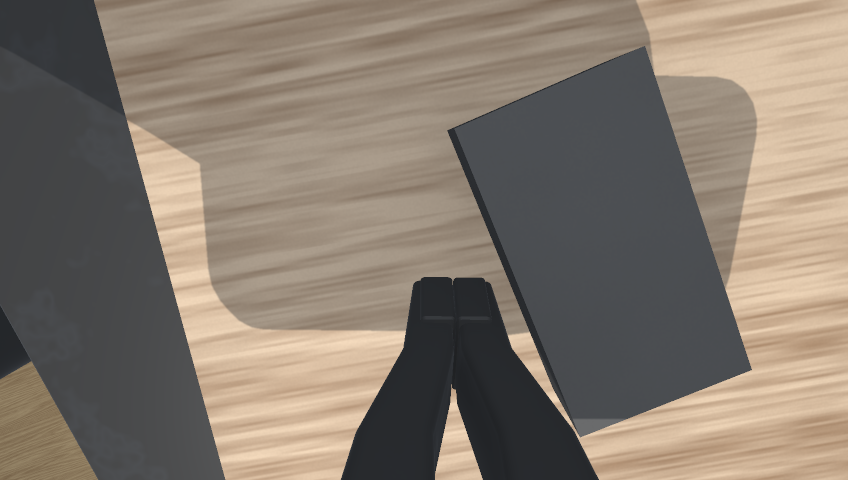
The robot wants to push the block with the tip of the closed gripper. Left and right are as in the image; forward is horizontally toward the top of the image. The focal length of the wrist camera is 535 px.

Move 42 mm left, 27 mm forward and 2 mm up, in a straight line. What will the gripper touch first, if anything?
Nothing
